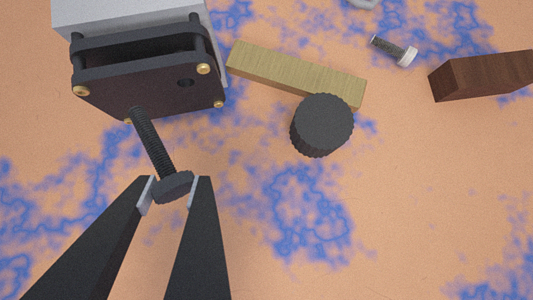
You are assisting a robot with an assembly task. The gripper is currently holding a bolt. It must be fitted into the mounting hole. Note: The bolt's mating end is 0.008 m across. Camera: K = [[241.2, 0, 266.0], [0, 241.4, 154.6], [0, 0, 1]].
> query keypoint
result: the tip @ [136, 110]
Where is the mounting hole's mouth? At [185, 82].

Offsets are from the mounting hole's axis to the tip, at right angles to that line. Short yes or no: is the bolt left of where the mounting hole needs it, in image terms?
Yes

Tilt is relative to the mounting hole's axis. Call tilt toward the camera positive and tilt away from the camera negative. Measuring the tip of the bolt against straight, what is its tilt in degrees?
-11°

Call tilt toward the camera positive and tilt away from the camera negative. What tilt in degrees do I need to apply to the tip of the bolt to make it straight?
+11°

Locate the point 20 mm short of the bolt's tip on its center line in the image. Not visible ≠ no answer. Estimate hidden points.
[153, 144]

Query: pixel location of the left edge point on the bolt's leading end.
[127, 113]

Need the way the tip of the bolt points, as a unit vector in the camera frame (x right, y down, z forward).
[-0.52, -0.82, 0.24]

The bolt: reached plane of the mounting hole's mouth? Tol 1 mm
no

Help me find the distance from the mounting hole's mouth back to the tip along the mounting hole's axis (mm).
11

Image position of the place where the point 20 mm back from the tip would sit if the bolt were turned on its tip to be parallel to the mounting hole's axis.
[140, 150]

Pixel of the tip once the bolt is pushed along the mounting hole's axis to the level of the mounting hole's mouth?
[133, 88]

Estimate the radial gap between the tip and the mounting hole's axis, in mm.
25
